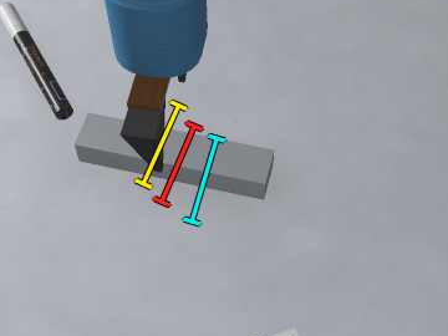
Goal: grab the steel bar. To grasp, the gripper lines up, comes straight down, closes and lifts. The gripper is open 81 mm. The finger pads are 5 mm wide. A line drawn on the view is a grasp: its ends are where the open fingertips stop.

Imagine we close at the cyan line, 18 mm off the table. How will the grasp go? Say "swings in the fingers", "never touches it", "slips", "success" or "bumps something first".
swings in the fingers
